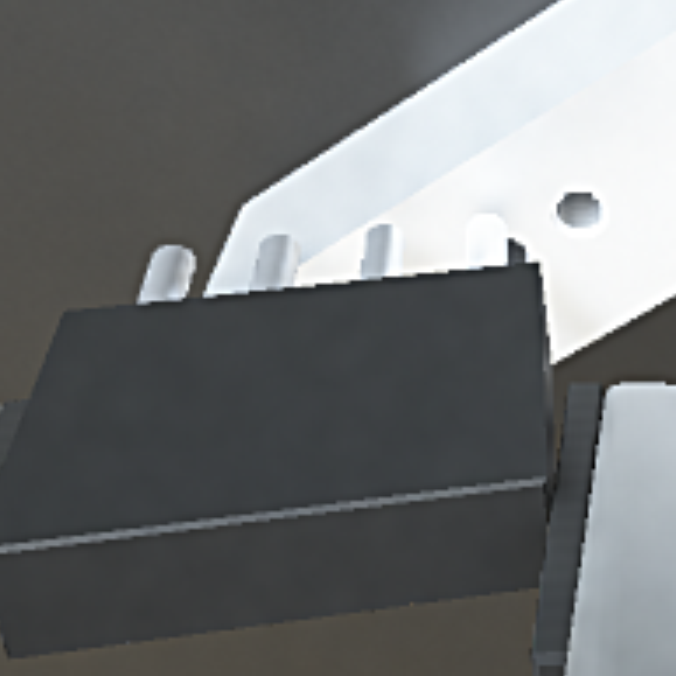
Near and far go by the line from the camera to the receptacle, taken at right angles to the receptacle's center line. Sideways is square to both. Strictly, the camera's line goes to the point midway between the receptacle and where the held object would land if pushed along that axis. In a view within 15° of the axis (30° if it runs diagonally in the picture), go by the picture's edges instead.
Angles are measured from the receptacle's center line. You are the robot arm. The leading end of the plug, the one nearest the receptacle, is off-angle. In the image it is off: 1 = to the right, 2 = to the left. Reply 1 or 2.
2
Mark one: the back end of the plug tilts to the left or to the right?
right
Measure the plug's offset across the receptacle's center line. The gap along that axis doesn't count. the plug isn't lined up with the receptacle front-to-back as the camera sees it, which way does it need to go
back, away from the camera
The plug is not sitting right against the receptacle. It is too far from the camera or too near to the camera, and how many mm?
Too near to the camera, by 2.8 mm.
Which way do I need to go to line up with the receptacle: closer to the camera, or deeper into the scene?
Deeper into the scene.
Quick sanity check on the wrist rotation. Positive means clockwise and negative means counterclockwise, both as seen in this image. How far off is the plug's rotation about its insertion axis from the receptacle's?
34°
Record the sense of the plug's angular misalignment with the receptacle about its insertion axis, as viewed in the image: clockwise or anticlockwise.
clockwise
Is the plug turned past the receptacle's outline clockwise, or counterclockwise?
clockwise
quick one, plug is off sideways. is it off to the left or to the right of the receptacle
to the left
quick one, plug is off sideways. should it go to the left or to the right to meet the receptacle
to the right
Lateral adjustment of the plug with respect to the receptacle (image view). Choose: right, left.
Right
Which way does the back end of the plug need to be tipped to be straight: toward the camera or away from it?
The back end needs to be tipped away from the camera.
